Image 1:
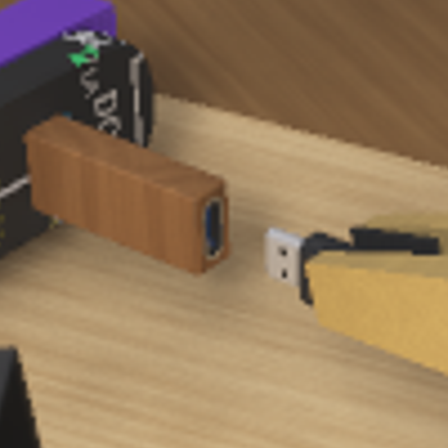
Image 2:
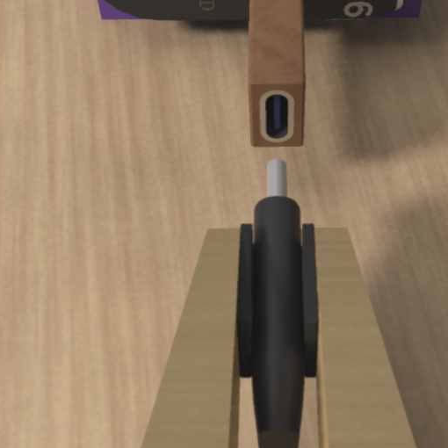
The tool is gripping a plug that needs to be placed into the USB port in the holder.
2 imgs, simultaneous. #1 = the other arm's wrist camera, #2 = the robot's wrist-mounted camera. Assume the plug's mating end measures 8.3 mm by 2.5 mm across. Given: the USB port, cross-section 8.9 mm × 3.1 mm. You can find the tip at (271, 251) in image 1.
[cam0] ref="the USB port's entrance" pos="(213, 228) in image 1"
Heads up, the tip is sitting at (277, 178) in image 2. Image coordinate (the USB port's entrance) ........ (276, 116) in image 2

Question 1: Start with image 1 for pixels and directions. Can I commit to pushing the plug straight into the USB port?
Yes. It's lined up and straight, so guide it straight in.
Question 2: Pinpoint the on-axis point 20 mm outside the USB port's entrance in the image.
(323, 272)
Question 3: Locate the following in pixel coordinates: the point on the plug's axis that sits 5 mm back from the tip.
(298, 262)
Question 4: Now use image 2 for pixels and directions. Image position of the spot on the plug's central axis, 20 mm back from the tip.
(277, 312)
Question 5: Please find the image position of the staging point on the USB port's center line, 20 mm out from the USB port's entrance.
(277, 237)
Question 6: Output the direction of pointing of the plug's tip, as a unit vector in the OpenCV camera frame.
[0.00, -0.83, 0.56]
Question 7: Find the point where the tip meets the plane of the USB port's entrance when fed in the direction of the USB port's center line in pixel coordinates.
(276, 116)
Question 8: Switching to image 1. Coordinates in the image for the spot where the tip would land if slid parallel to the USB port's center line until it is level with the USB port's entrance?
(213, 228)
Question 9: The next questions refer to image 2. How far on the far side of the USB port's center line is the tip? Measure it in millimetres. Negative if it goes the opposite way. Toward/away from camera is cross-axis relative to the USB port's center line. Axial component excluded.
0.0
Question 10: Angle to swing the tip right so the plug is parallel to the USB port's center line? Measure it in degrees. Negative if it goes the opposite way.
0
